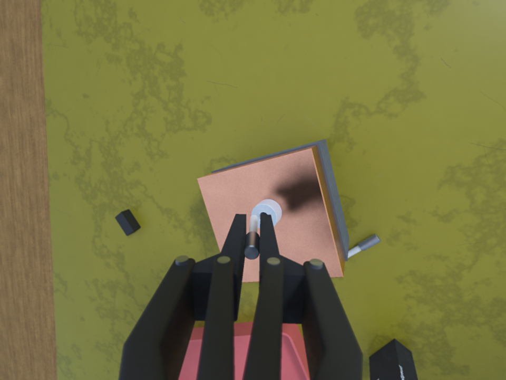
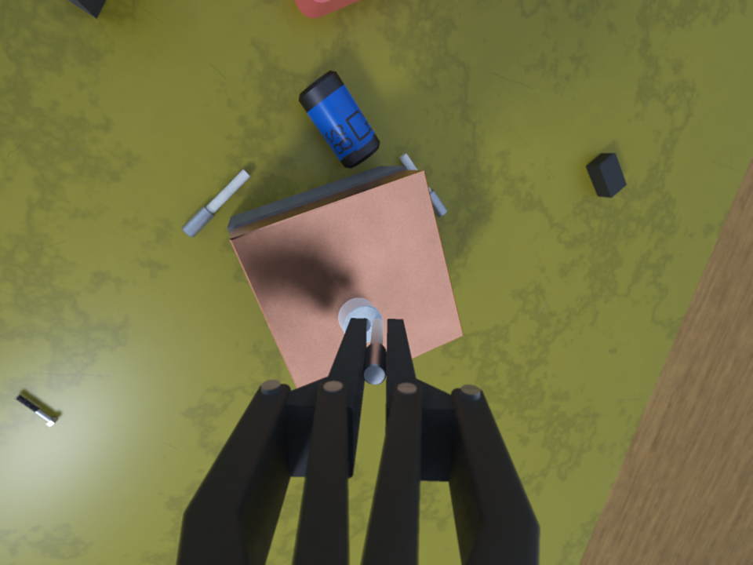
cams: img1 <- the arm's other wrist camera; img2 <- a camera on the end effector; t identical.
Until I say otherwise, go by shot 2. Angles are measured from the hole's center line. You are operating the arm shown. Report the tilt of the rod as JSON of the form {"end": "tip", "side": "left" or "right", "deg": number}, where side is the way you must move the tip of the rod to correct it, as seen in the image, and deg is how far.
{"end": "tip", "side": "left", "deg": 20}
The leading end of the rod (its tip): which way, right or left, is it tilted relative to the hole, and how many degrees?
Right, 20°
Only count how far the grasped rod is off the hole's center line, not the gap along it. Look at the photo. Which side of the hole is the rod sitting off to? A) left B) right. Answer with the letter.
B
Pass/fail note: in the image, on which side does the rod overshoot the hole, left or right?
Right
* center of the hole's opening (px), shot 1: x=263, y=217
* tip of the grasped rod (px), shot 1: x=254, y=218
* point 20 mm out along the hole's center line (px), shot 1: x=252, y=228
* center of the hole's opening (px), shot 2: x=363, y=325
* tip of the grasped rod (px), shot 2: x=378, y=323
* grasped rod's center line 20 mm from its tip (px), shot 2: x=376, y=343
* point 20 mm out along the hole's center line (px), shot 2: x=378, y=345
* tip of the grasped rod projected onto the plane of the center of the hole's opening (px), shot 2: x=376, y=321
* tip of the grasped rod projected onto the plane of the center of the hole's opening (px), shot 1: x=255, y=217
